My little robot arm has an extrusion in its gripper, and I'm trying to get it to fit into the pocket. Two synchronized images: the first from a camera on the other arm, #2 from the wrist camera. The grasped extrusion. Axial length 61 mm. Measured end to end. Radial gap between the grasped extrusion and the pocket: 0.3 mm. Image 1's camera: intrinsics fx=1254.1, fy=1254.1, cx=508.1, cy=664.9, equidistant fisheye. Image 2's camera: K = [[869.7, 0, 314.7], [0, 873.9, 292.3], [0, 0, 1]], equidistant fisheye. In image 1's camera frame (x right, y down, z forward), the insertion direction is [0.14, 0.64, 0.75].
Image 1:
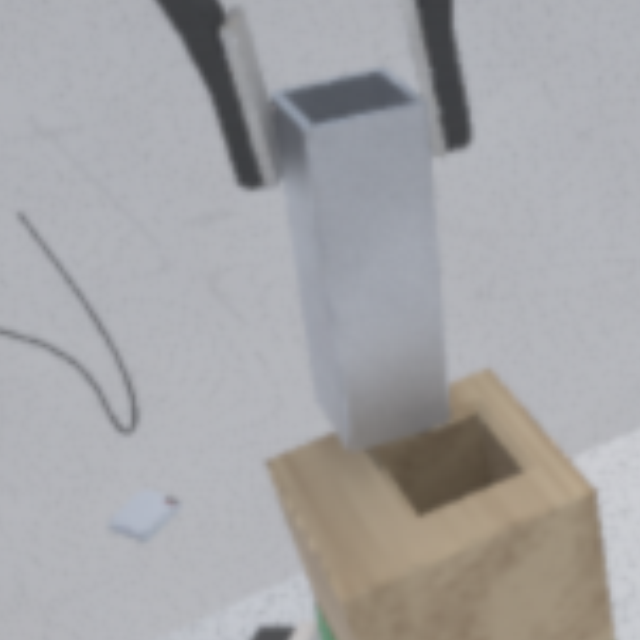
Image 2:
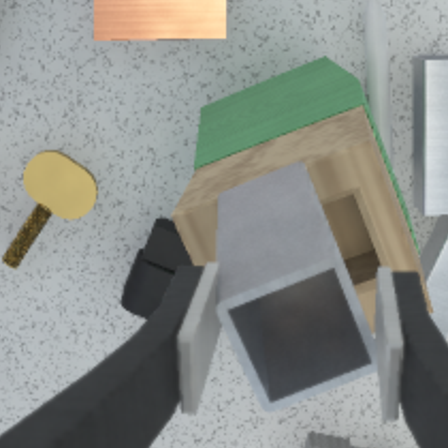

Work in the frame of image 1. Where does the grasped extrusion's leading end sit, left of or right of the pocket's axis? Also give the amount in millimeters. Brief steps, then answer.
Tip at [382, 408], pocket at [447, 455]
Gap along the axis ≈ 5.7 mm
Pushed straight in, it lands at [388, 431]
Its miss has a component of 51.5 px left
Scale that way ≈ 5.49 px/mm
Offset = 51.5 / 5.49 = 9.4 mm
Final answer: left, 9.4 mm

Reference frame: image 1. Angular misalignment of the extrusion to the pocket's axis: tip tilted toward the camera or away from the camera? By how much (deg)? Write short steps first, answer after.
If it were straight, the extrusion would be seen about 54° from end-on
It's seen about 55° from end-on
Its rear end leans 55 - 54 = 1° away from the camera, so its tip points toward the camera
Final answer: toward, 1 deg

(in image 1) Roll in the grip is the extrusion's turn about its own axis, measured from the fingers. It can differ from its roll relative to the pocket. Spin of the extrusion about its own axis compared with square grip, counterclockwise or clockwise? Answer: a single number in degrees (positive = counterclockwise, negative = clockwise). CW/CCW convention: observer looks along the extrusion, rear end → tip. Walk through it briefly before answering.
Across its tip, its midline runs from [330, 424] to [432, 393]
Square in the fingers, that would run from [327, 412] to [436, 404]
So it's rolled about 22° counterclockwise
Final answer: 22

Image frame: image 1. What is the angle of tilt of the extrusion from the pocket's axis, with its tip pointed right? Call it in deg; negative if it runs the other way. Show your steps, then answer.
Tip at [382, 408]
50 mm back along its center line: [353, 159]
If it were straight, that would be at [317, 168]
The difference has a component of 37.2 px right
At about 6.28 px/mm, that's 37.2 / 6.28 = 5.9 mm
Its rear end leans asin(5.9 / 50) = 7° that way, so its tip points left
Final answer: -7

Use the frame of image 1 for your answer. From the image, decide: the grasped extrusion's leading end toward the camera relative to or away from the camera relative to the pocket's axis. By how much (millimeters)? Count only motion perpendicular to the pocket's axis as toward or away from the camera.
away, 11.2 mm

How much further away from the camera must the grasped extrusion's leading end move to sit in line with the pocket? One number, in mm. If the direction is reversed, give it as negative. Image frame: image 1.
-11.2

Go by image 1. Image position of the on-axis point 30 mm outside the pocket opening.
[415, 318]

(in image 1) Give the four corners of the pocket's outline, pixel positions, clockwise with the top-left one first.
[374, 447], [475, 405], [524, 464], [417, 510]

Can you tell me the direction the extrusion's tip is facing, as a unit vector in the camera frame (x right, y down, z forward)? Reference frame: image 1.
[0.03, 0.67, 0.74]

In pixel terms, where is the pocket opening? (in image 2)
[326, 253]

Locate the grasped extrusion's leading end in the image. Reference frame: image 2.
[276, 219]

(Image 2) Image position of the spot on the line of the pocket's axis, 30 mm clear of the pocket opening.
[326, 308]

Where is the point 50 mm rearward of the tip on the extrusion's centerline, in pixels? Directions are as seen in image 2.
[295, 308]

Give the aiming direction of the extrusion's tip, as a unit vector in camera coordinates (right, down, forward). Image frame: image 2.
[-0.10, -0.37, 0.93]

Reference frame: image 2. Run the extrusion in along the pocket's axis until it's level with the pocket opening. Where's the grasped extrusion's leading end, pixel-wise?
[278, 210]

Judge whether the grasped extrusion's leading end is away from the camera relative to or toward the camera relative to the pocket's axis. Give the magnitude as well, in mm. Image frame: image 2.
toward, 9.0 mm

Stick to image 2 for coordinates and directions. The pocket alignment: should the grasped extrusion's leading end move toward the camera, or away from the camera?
away
